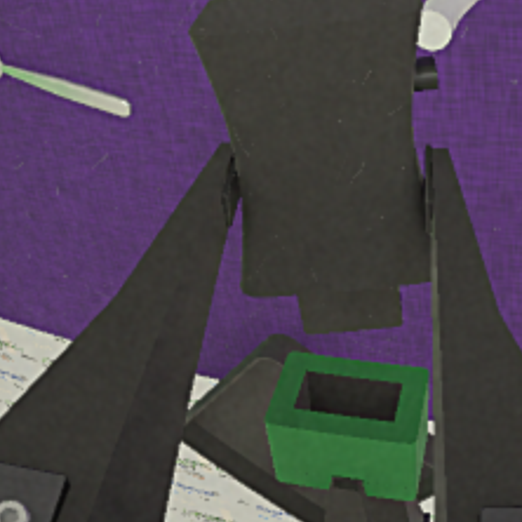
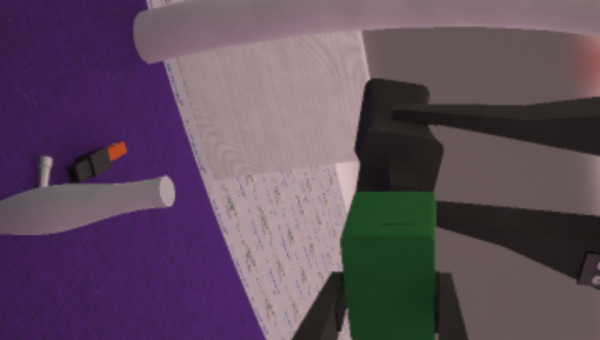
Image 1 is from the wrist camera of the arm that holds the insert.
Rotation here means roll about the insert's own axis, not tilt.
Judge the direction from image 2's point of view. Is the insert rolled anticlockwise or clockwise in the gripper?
Clockwise
